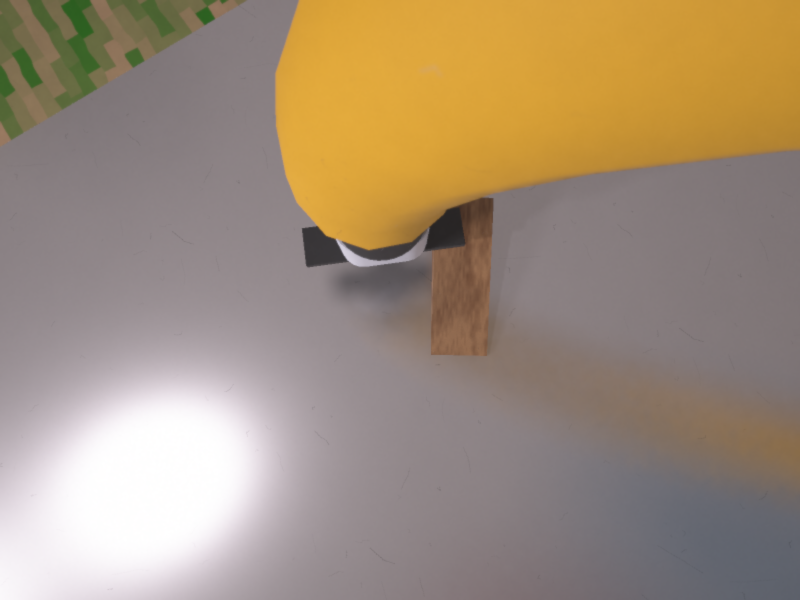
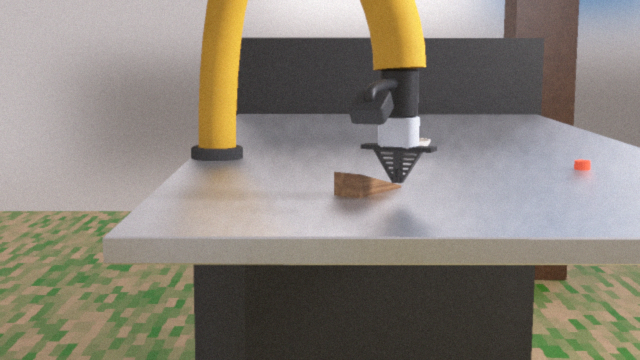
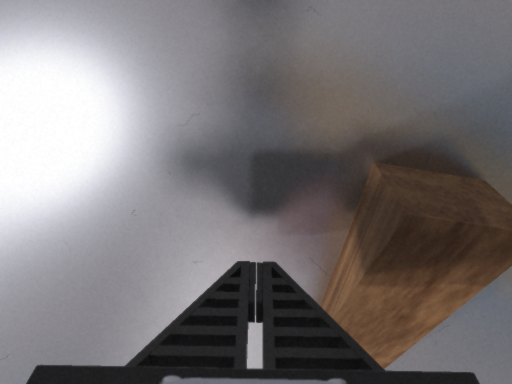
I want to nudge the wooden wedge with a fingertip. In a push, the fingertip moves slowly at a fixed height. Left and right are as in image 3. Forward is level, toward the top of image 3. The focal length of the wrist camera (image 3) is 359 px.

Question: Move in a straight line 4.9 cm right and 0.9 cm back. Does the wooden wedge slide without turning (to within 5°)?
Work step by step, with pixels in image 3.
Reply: The push goes from (256, 271) to (394, 290).
In image 3, it goes mostly right.
The center of mass is at (398, 276). Projected to the push's height, it's at (405, 292).
The push's line passes through the center of mass.
Pushing right, through the center of mass, slides it with almost no turn.
Answer: Yes.

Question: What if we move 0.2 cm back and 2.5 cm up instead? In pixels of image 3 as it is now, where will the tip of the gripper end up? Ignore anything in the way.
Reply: (255, 338)
